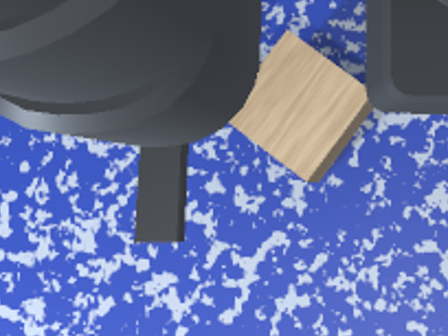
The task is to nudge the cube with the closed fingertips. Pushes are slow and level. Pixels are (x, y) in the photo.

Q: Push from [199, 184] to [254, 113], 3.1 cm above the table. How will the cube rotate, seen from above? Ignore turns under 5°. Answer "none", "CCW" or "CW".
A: CW
